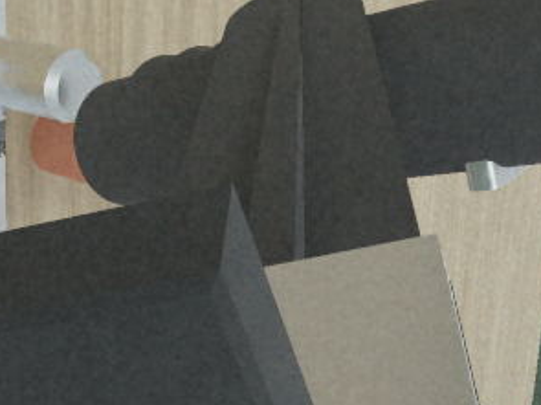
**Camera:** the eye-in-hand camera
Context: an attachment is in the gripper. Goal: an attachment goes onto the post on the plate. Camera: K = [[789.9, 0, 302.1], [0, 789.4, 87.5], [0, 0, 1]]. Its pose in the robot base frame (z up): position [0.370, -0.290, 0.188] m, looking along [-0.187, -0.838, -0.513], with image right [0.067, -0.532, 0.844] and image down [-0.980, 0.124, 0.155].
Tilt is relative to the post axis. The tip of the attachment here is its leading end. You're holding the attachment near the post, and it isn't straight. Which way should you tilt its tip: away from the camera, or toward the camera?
toward
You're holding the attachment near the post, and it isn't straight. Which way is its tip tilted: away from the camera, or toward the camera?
away
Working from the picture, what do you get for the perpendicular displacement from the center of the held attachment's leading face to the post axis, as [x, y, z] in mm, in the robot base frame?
[8.9, -3.2, 0.0]
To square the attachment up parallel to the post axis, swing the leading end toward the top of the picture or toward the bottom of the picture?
Up
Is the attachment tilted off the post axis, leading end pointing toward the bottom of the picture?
Yes
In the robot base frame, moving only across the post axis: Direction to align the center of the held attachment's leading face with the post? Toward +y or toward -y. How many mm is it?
3.2 mm -y
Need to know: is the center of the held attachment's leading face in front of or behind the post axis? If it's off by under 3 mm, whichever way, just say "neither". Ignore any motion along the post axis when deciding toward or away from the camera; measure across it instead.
neither
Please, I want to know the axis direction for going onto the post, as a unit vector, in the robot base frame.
[0.00, 0.00, -1.00]
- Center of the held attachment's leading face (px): (123, 142)
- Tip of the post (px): (80, 87)
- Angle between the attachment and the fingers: 66 degrees
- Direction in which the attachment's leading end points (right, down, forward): [-0.82, 0.16, 0.55]
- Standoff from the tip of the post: 16.8 mm
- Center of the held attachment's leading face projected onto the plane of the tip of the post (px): (69, 128)
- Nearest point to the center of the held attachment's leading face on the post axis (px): (134, 99)
